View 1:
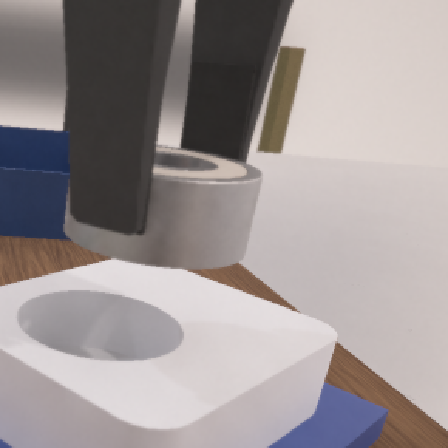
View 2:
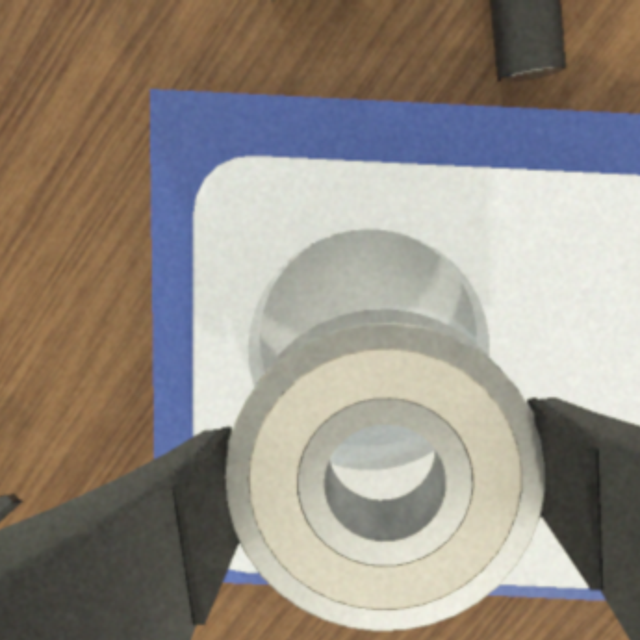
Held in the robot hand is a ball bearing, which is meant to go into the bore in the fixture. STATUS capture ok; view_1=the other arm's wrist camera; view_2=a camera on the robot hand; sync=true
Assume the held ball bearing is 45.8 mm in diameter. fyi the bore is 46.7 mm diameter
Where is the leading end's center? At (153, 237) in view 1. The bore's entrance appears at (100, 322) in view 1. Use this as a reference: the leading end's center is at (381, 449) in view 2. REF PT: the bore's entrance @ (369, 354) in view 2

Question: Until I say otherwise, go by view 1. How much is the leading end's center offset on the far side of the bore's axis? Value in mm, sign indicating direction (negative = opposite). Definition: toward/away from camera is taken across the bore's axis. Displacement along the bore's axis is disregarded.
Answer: -5.0

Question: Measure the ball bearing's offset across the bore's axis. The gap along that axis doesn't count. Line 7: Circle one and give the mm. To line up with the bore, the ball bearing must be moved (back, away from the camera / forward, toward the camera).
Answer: Back, away from the camera, 5.0 mm
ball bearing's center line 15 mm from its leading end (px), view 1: (163, 178)
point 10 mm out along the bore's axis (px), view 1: (104, 288)
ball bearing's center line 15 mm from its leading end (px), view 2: (384, 475)
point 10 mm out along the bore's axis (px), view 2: (369, 362)
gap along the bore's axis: 27.4 mm
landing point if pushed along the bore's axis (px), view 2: (378, 413)
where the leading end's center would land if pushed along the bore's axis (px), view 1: (137, 335)

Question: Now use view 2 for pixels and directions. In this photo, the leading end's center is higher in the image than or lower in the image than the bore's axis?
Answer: lower

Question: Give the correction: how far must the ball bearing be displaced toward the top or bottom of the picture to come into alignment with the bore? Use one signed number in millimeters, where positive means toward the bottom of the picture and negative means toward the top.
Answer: -11.7 mm
